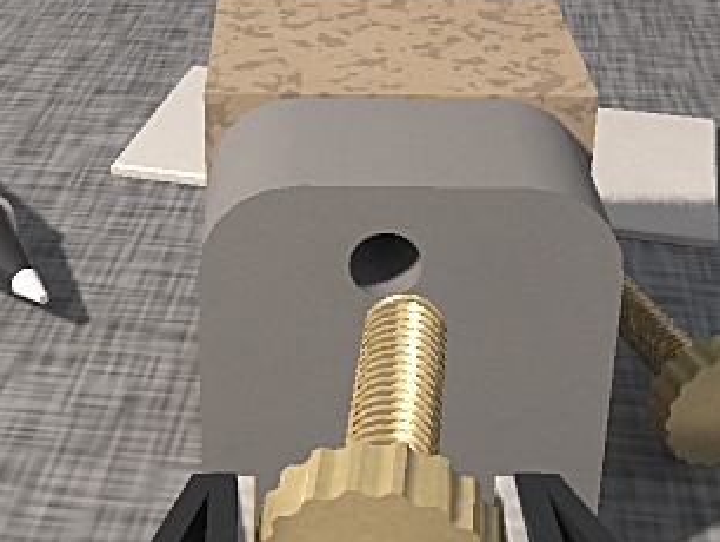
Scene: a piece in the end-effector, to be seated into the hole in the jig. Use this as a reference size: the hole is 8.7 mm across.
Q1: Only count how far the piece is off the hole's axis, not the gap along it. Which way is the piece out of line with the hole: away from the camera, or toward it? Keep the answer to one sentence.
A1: It is out of line toward the camera.
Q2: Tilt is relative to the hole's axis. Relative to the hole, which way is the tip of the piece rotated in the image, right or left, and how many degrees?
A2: Right, 8 degrees
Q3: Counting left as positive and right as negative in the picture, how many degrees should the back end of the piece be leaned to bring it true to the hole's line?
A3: -8°
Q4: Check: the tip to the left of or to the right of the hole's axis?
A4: Right
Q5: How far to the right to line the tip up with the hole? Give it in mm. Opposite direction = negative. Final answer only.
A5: -1.5
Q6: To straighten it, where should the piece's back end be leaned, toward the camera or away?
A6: It should be leaned toward the camera.
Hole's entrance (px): x=385, y=265
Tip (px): x=406, y=326
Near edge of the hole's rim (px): x=381, y=233
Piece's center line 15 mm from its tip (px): x=394, y=430
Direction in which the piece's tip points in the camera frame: [0.15, -0.46, 0.87]
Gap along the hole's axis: 32.2 mm
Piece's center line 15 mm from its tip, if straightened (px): x=417, y=422
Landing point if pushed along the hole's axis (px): x=388, y=172
